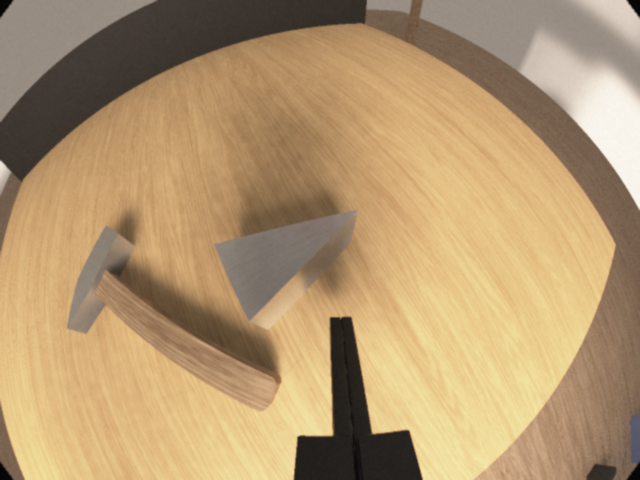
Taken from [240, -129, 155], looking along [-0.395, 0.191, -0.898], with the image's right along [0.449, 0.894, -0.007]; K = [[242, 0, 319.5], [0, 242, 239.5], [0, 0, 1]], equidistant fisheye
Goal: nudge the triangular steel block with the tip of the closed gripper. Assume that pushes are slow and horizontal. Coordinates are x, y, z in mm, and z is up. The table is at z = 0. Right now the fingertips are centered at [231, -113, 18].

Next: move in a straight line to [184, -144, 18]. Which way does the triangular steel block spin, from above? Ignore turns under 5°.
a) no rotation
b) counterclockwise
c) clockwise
c

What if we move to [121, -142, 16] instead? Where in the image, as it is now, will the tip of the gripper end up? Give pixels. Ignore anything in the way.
[233, 199]
